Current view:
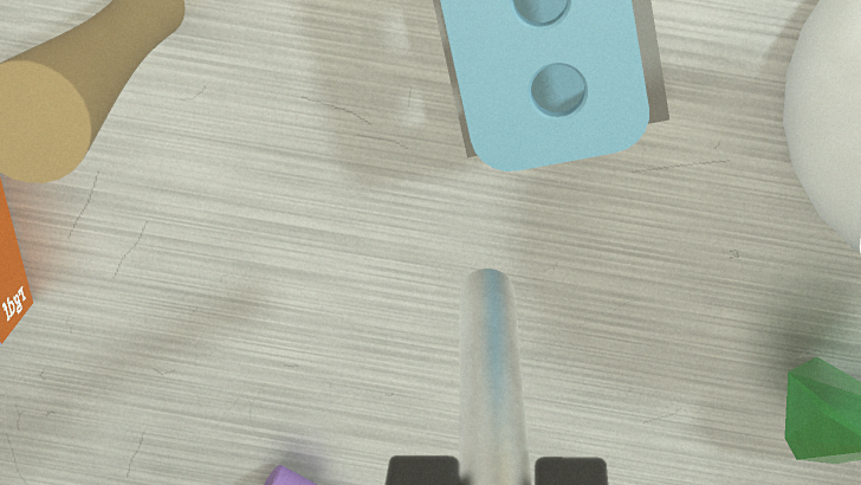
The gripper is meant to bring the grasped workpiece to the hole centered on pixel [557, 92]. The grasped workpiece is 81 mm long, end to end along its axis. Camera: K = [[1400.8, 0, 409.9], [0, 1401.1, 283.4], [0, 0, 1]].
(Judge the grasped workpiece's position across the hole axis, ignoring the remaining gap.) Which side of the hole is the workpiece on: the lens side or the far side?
the far side

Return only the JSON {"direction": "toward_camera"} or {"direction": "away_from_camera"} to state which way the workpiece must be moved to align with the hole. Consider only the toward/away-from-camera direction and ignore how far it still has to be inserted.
{"direction": "toward_camera"}

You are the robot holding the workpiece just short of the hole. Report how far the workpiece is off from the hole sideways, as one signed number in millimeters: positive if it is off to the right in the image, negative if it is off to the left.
-12.0 mm

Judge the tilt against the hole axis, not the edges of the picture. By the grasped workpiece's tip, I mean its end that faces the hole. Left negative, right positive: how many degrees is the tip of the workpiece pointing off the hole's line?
-3°

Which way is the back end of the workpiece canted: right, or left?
It's canted right.
